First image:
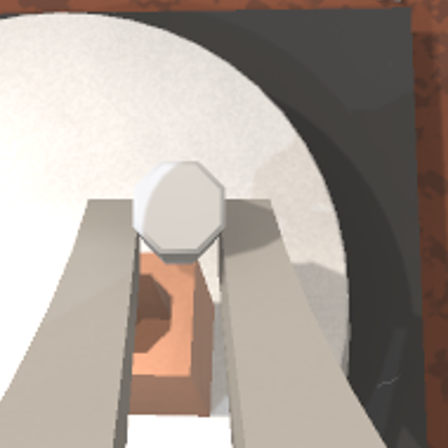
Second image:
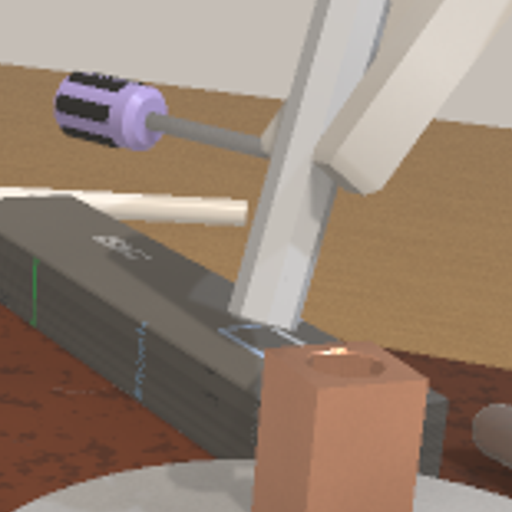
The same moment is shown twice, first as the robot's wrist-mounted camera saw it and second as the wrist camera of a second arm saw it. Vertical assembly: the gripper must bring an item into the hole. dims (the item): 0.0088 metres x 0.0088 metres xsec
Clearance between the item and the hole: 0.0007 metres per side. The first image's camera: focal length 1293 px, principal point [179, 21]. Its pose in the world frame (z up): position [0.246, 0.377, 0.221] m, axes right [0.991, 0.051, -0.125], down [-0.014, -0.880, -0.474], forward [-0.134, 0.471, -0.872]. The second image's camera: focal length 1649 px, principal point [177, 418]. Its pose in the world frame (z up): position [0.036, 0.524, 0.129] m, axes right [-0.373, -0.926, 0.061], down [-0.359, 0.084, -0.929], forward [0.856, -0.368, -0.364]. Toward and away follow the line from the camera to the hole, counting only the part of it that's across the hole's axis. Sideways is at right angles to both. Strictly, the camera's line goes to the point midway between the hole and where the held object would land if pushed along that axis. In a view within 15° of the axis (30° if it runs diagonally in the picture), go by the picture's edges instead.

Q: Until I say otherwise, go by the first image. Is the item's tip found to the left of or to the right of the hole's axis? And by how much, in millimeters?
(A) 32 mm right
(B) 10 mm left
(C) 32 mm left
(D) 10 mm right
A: D
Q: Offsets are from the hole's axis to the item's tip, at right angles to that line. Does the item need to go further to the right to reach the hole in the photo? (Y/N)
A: N
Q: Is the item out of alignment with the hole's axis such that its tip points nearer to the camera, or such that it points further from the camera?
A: further
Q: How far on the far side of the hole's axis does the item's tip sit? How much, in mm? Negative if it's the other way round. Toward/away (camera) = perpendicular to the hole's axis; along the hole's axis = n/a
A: +6
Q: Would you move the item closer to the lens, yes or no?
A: Yes
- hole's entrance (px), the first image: [131, 311]
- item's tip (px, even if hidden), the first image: [179, 229]
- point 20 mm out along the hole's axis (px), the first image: [104, 263]
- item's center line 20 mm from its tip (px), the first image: [179, 221]
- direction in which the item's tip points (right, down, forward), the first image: [0.00, 0.20, 0.98]
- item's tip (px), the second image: [261, 323]
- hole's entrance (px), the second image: [345, 363]
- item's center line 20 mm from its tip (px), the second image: [303, 177]
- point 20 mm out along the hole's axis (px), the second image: [360, 217]
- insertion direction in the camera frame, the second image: [-0.06, 0.93, 0.36]
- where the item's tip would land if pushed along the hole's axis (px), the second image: [258, 353]
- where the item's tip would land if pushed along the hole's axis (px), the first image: [183, 239]
